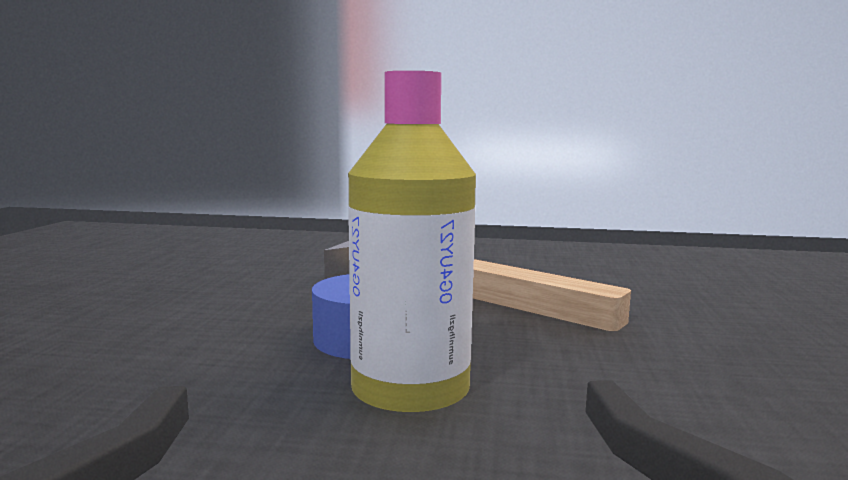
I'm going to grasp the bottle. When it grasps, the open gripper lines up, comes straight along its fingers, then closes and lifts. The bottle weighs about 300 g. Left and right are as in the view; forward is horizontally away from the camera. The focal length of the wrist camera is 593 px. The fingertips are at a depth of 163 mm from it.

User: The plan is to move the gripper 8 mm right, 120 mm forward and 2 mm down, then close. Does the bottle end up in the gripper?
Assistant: No.

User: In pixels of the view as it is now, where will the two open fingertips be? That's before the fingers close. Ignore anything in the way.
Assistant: (305, 284) and (535, 283)

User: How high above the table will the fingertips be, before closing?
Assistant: 66 mm

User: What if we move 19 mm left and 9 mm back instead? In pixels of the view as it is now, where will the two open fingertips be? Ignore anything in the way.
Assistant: (98, 420) and (524, 413)

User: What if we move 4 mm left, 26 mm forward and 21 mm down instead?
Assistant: (213, 426) and (549, 420)

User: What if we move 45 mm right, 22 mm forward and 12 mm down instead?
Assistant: (362, 407) and (703, 402)

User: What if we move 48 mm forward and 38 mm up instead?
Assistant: (235, 232) and (556, 232)
